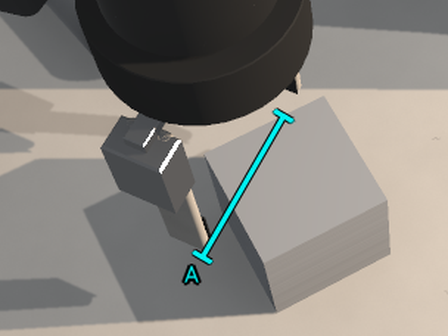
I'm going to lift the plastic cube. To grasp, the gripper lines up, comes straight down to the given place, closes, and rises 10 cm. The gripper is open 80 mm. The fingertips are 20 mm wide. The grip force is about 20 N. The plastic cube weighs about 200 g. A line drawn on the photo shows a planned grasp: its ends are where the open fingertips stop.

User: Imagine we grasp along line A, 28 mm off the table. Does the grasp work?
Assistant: No
